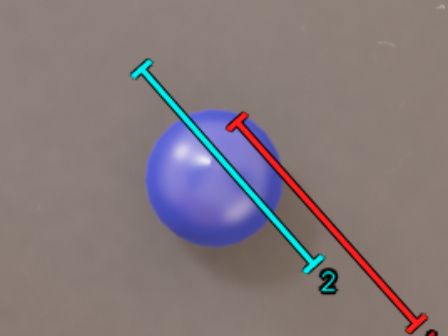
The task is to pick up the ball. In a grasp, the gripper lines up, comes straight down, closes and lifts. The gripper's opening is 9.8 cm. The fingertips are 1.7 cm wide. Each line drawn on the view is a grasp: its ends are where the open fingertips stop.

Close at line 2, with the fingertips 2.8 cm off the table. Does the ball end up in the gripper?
Yes.
